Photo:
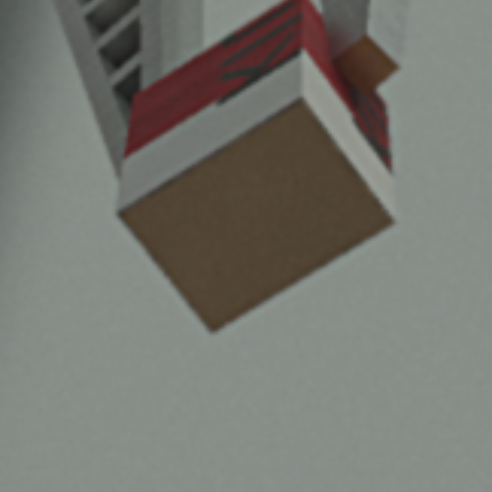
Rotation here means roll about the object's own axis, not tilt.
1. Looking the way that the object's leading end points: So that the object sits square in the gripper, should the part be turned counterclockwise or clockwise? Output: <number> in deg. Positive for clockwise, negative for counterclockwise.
7
